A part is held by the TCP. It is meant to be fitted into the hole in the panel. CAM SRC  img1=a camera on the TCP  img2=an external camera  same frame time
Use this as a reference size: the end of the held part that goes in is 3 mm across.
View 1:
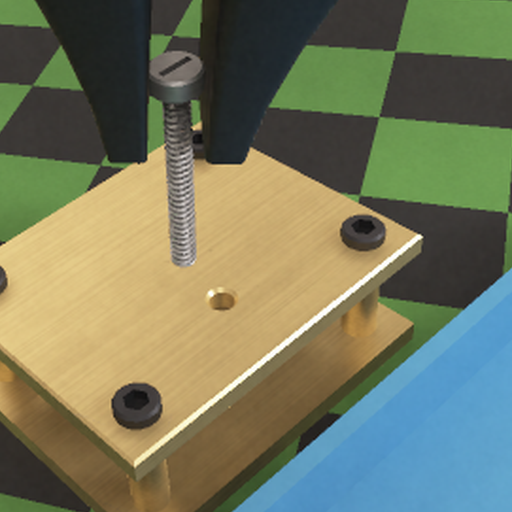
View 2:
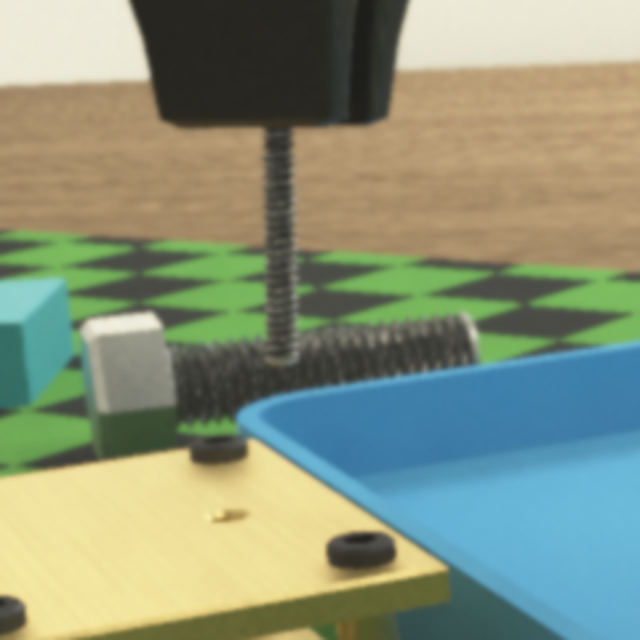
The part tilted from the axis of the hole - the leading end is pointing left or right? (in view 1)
Left
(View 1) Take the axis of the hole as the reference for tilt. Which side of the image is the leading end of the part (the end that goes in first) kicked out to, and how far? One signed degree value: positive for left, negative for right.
2°
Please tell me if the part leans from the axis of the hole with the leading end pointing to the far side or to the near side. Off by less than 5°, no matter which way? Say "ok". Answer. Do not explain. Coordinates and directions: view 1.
ok
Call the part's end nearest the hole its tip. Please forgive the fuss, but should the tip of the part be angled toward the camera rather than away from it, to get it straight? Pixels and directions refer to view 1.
Yes
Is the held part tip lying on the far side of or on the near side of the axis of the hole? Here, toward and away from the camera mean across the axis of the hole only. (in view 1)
Near side
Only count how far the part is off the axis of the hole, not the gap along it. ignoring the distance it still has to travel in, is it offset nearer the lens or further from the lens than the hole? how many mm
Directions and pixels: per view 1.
nearer the lens, 9 mm
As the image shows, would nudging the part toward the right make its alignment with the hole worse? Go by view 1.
No
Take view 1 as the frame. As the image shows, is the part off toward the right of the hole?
No
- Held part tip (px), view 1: (183, 258)
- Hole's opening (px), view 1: (221, 298)
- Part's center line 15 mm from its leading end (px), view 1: (179, 157)
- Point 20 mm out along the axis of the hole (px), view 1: (213, 176)
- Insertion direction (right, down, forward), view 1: [0.12, 0.77, 0.62]
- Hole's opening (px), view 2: (227, 515)
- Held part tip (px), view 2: (281, 361)
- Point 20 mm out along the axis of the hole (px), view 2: (206, 295)
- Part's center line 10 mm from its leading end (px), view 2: (280, 243)
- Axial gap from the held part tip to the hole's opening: 15 mm
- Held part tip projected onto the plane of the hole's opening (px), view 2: (297, 532)
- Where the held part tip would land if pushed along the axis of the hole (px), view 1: (192, 350)
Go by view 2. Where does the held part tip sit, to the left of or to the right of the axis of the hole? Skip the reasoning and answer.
Right
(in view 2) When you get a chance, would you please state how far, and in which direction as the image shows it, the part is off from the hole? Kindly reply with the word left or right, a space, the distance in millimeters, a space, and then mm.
right 6 mm
